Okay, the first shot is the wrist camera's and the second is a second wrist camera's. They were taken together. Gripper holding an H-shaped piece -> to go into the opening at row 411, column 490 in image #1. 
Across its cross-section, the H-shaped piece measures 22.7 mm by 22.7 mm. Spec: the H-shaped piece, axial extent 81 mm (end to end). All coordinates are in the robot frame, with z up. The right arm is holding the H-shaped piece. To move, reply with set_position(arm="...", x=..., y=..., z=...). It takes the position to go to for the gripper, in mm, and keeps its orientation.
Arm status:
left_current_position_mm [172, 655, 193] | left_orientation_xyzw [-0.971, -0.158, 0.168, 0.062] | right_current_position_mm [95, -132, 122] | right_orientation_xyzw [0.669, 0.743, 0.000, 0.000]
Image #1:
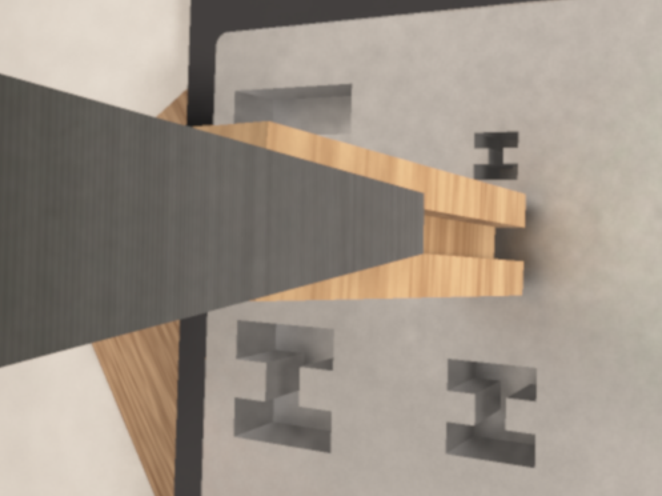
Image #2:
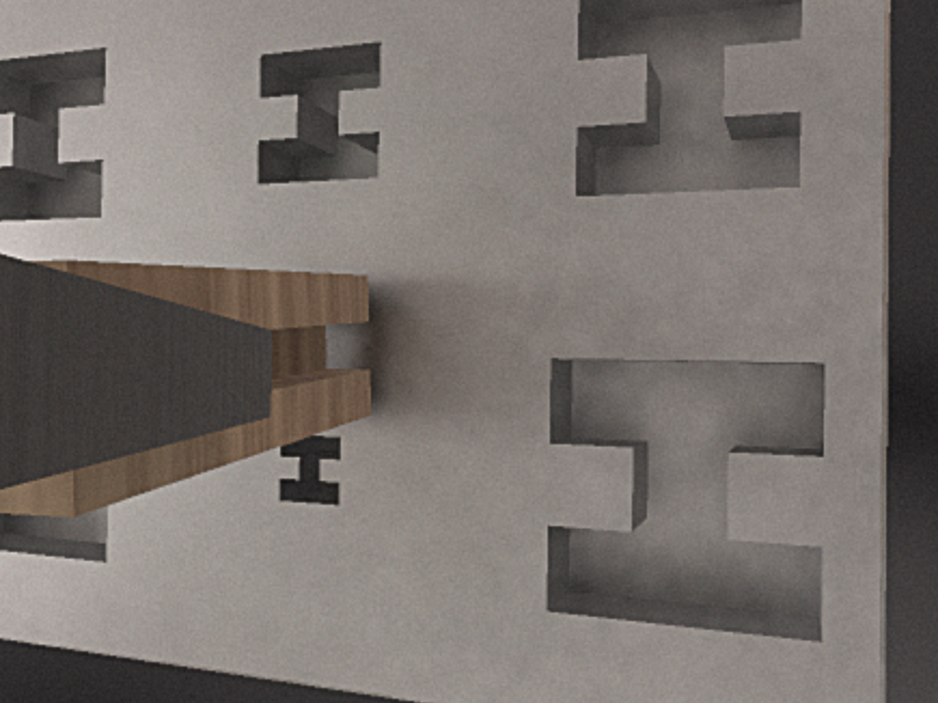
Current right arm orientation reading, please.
[0.669, 0.743, 0.000, 0.000]
